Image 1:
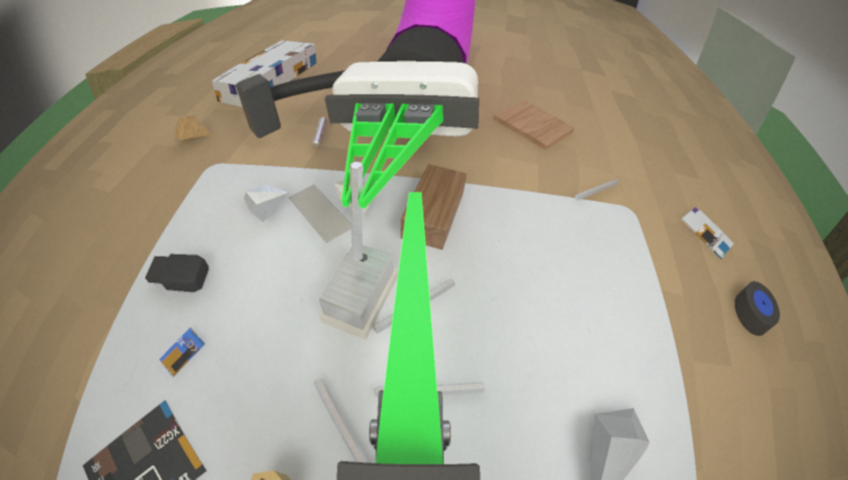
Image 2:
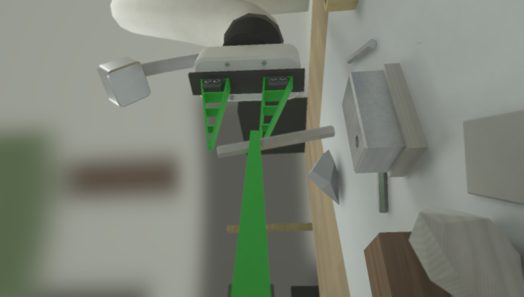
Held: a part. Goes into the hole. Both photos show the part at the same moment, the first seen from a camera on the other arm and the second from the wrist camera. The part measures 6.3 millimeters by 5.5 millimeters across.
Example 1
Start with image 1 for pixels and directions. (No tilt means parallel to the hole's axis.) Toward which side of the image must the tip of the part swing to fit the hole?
Right

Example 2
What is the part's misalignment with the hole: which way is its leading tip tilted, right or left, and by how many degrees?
Left, 5 degrees

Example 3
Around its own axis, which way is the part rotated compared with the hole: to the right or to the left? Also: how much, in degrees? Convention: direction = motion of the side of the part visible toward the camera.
Unclear from this view: somewhere between 9° left and 20° right. I'd look again from closer, or from another side.

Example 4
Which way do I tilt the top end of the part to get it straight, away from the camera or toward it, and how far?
Toward the camera, 8 degrees

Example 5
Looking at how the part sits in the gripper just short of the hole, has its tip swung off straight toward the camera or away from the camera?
Its tip has swung 8° toward the camera.

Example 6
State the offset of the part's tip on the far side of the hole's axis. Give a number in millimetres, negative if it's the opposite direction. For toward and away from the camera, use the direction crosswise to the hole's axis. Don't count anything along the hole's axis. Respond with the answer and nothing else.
-7.7

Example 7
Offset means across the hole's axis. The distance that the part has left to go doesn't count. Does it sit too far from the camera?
No.

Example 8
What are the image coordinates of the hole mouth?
(362, 257)

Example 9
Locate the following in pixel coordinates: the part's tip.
(357, 257)

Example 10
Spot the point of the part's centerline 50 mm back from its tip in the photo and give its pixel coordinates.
(356, 185)

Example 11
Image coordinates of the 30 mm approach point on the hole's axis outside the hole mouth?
(358, 224)

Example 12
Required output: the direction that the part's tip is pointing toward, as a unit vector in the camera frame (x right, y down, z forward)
[-0.10, 0.75, 0.65]

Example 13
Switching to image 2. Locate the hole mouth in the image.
(357, 141)

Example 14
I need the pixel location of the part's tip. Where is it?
(333, 130)

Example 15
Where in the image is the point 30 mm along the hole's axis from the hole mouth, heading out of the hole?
(297, 144)

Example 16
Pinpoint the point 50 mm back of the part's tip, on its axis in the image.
(240, 148)

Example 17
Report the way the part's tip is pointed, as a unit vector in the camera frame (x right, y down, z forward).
[0.98, -0.18, 0.01]

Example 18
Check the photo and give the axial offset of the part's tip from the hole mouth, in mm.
10.4 mm

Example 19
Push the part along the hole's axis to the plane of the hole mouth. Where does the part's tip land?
(353, 129)

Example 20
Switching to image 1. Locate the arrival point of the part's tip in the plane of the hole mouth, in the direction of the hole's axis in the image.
(358, 268)

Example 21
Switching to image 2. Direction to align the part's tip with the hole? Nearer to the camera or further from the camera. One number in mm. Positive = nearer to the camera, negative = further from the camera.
5.5
